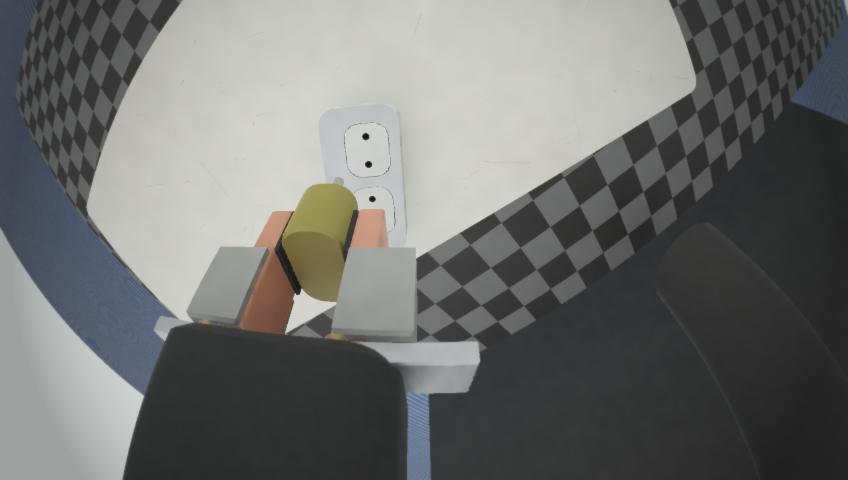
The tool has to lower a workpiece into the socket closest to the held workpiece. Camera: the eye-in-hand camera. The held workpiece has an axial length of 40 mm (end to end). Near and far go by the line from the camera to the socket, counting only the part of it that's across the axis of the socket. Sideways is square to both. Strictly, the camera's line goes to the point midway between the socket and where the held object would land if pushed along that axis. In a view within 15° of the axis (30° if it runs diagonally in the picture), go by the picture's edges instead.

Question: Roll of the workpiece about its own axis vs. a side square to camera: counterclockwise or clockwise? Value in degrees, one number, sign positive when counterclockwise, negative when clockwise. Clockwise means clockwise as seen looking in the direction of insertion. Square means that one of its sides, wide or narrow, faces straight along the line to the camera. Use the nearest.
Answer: 25
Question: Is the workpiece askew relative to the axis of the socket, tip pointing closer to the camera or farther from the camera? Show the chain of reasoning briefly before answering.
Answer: Tip at (342, 199)
30 mm back along its center line: (326, 249)
If it were straight, that would be at (323, 233)
The difference has a component of 13.3 px farther from the camera
At about 2.33 px/mm, that's 13.3 / 2.33 = 5.7 mm
Its back end leans asin(5.7 / 30) = 11° that way, so its tip points closer to the camera
=> closer
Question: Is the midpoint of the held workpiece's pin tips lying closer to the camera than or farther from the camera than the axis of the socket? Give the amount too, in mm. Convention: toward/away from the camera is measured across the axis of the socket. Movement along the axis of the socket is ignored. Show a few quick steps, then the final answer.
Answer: Tip at (342, 199), socket at (367, 150)
Gap along the axis ≈ 75.2 mm
Pushed straight in, it lands at (369, 154)
Its miss has a component of 2.5 px farther from the camera
Scale that way ≈ 1.46 px/mm
Offset = 2.5 / 1.46 = 1.7 mm
=> farther, 1.7 mm
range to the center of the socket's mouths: 20.1 cm
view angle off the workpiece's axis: 38 degrees
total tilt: 13 degrees
